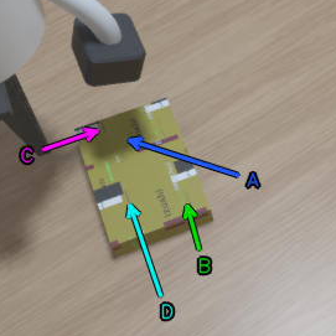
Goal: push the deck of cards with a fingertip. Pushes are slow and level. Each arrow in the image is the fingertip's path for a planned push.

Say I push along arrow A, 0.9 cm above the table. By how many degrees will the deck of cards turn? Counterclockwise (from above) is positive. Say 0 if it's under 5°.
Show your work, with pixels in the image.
The push goes from (237, 174) to (130, 140).
In the image, it goes mostly left.
The center of mass is at (143, 174).
The push's line passes above the center of mass.
Pushing left, above the center of mass, turns it counterclockwise.
Answer: 31
